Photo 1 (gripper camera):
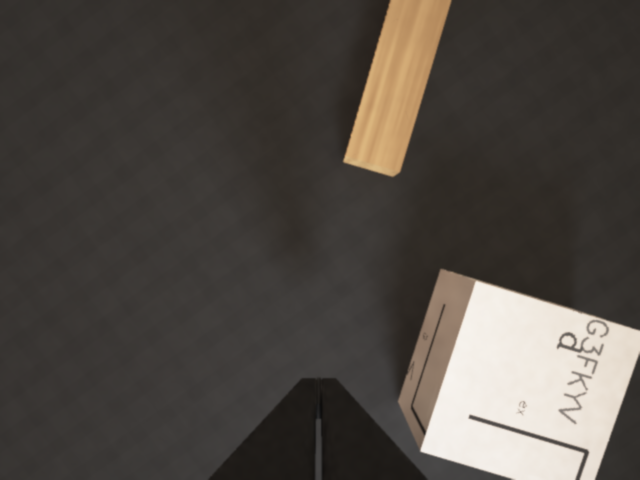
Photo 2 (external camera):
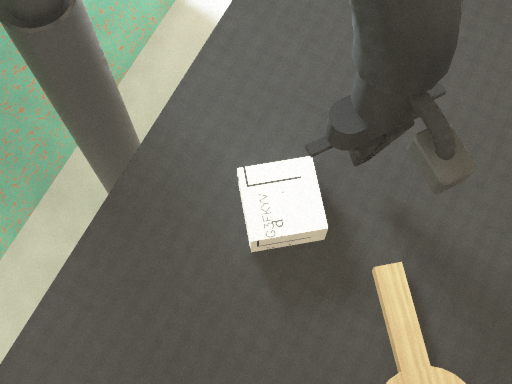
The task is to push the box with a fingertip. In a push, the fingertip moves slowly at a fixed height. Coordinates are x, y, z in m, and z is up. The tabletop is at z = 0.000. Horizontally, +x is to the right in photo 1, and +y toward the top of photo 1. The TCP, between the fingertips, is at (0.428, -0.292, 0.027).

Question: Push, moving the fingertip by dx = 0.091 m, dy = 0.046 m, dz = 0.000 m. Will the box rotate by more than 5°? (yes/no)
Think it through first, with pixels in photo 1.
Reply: The push goes from (318, 383) to (533, 277).
In photo 1, it goes mostly right.
The center of mass is at (505, 371). Projected to the push's height, it's at (517, 380).
The push's line passes above the center of mass.
Pushing right, above the center of mass, turns it clockwise.
Answer: yes
